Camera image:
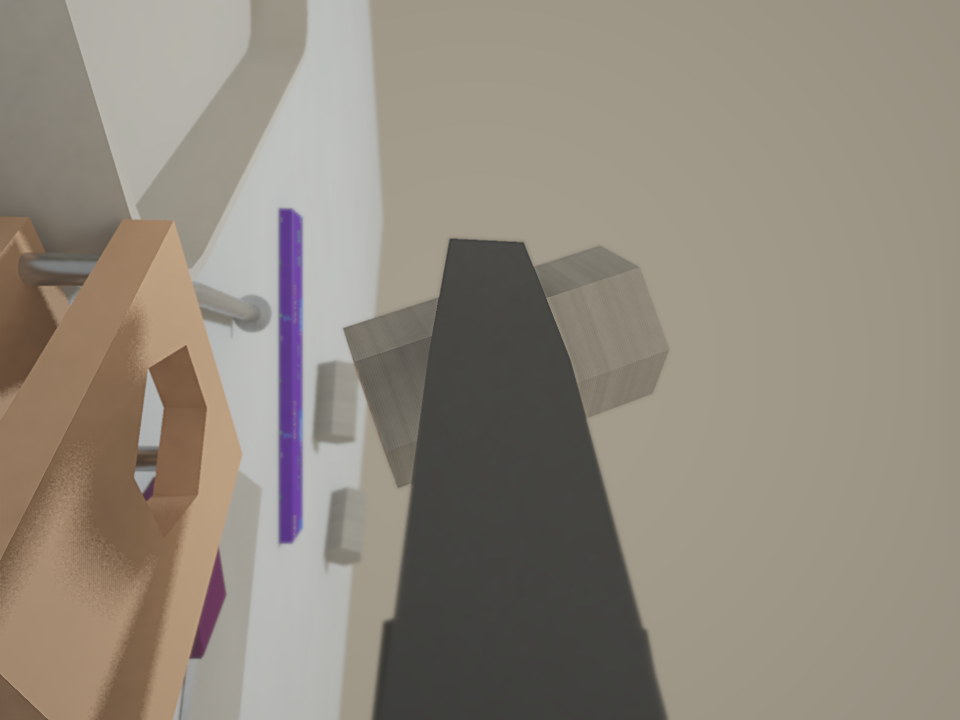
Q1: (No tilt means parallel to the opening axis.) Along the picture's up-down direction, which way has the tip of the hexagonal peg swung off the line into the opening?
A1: Downward
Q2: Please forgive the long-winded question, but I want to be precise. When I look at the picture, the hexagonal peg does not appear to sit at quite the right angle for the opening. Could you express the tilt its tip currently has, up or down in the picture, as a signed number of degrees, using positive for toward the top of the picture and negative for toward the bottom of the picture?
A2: -20°
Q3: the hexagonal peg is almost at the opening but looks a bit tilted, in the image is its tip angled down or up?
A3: its tip is angled down.
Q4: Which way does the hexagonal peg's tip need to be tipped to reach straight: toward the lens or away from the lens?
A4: Away from the lens, by 6°.
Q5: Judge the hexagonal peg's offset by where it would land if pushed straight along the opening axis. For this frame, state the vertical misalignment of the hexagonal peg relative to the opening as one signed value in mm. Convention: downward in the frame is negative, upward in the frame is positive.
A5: +4.6 mm
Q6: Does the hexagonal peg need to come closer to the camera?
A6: No.
